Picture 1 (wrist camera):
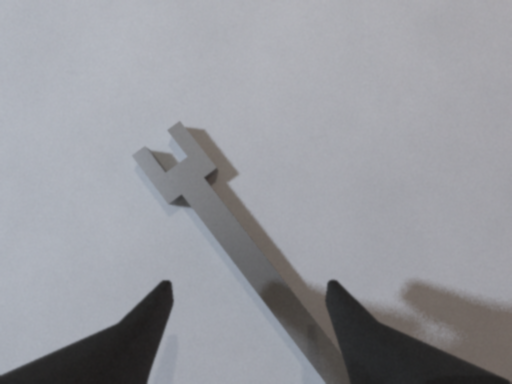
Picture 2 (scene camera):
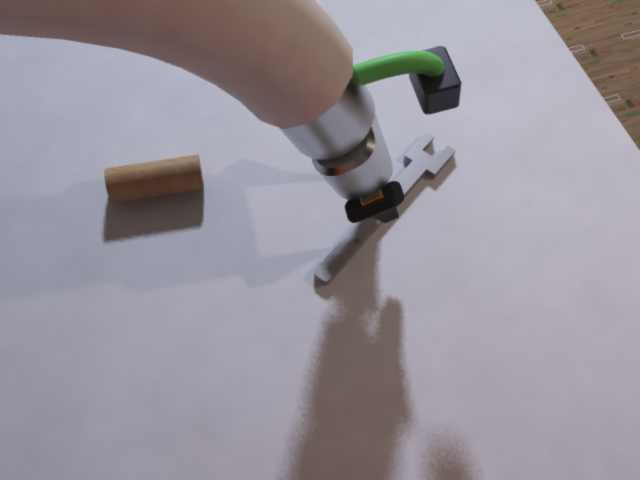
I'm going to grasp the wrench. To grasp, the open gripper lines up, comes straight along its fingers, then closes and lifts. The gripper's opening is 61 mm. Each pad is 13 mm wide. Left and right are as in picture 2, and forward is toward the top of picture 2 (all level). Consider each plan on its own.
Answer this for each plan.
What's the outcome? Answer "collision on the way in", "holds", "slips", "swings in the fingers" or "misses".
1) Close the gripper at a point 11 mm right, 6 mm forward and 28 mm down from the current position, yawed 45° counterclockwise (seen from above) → holds
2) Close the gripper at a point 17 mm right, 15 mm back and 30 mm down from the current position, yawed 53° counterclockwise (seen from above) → holds
